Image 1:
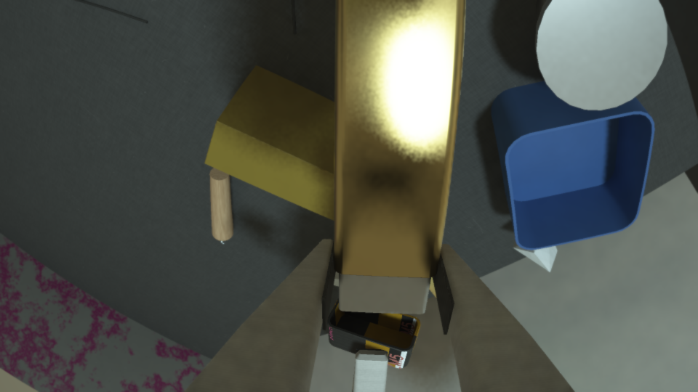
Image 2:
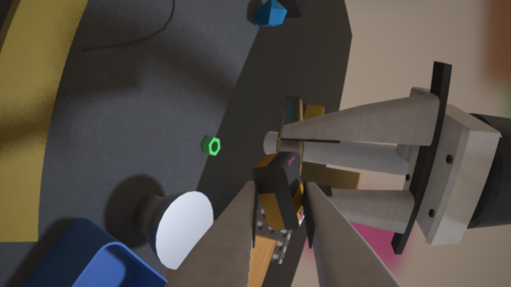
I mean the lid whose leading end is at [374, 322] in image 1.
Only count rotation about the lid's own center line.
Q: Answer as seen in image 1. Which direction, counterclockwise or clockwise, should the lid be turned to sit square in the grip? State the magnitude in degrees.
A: Counterclockwise, 18.4°

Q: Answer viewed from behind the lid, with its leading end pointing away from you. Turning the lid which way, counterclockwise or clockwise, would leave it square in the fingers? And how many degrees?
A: Clockwise, 18.4°

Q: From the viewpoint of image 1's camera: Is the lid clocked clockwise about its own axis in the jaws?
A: Yes
